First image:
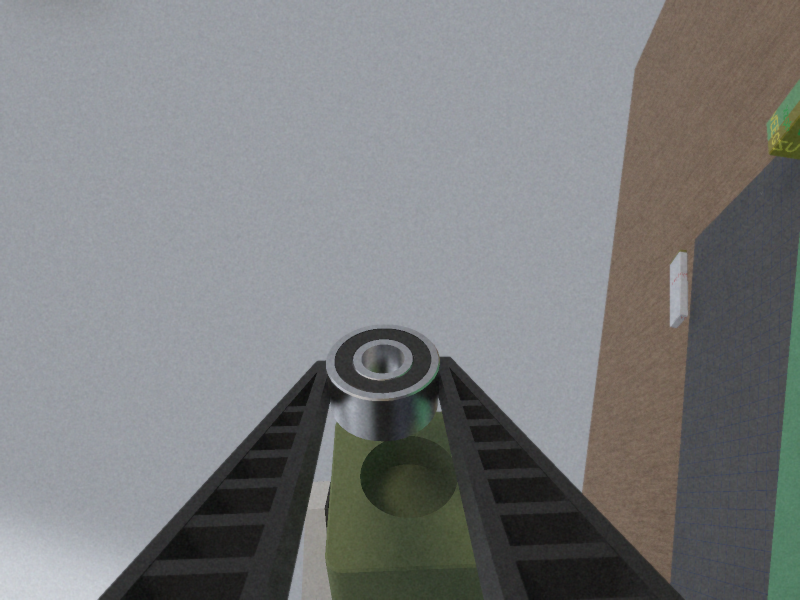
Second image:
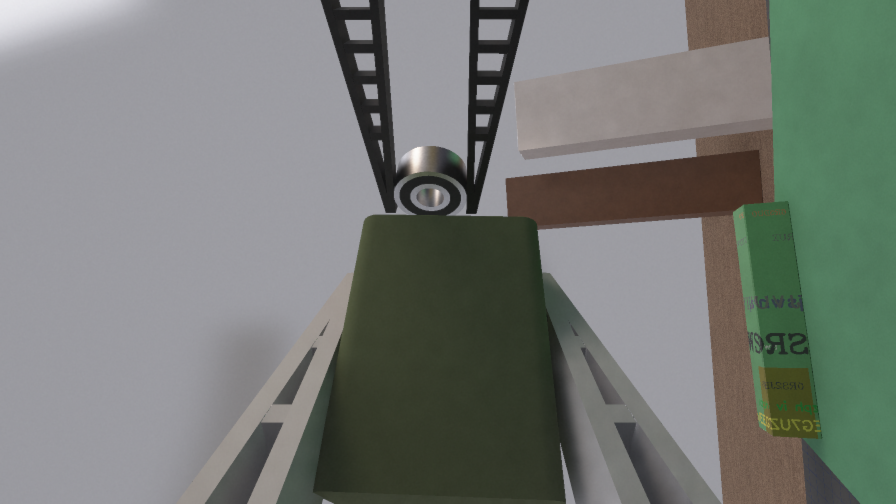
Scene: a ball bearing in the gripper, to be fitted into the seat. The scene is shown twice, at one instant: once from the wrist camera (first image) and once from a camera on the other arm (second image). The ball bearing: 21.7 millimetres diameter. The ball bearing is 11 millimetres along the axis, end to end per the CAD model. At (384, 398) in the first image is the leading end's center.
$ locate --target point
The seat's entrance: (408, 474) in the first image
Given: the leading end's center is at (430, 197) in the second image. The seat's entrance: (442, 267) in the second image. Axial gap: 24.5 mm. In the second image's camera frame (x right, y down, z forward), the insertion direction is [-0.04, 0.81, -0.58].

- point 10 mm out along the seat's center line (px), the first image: (408, 445)
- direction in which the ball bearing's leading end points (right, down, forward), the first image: [0.01, 0.81, 0.58]
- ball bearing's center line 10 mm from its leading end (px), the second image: (432, 173)
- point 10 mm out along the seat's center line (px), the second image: (444, 237)
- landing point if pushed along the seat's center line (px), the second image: (424, 266)
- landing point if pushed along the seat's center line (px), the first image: (387, 475)
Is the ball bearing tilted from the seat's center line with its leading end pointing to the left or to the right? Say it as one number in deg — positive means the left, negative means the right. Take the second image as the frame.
0
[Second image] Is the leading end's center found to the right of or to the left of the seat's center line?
left
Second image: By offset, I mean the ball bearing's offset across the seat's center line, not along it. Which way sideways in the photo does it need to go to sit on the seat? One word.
right
